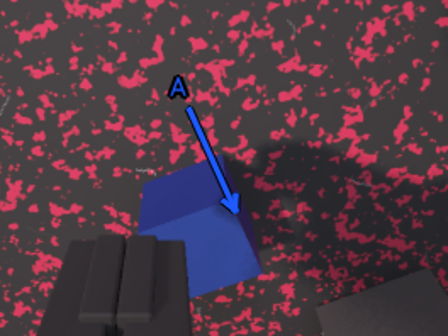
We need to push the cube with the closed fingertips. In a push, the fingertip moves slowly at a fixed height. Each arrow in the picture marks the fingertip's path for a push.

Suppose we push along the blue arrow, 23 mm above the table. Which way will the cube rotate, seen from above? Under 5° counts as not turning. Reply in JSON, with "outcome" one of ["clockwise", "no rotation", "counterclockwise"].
{"outcome": "clockwise"}
